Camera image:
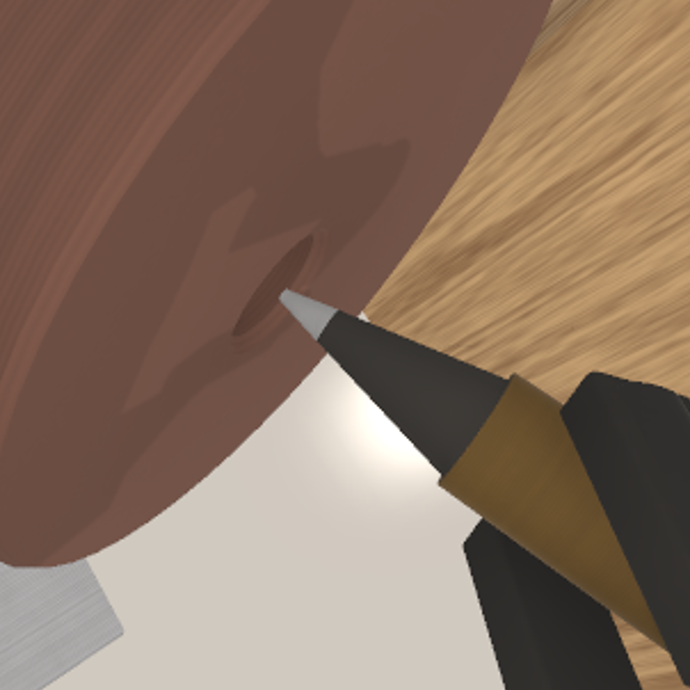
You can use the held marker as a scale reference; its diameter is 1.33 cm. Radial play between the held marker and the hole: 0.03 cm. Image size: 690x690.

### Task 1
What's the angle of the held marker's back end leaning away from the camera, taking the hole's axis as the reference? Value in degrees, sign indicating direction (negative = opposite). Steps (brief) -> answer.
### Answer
If it were straight, the held marker would be seen about 75° from end-on
It's seen about 82° from end-on
Its back end leans 82 - 75 = 7° further from the camera, so its leading end points nearer to the camera
Answer: 7

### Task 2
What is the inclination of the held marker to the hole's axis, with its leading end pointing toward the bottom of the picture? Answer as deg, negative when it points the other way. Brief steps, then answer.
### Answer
Leading end at [282, 294]
30 mm back along its center line: [547, 478]
If it were straight, that would be at [540, 493]
The difference has a component of 16.6 px toward the top of the picture
At about 10.69 px/mm, that's 16.6 / 10.69 = 1.6 mm
Its back end leans asin(1.6 / 30) = 3° that way, so its leading end points toward the bottom of the picture
Answer: 3

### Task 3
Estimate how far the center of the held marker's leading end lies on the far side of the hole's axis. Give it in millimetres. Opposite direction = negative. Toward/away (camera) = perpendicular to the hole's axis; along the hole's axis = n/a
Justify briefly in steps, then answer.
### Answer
Leading end at [282, 294], hole at [281, 292]
Gap along the axis ≈ 0.2 mm
Pushed straight in, it lands at [280, 292]
Its miss has a component of 0.2 px nearer to the camera
Scale that way ≈ 2.46 px/mm
Offset = 0.2 / 2.46 = 0.1 mm
Answer: -0.1
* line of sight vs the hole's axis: 75°
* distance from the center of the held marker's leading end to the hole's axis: 0.1 mm
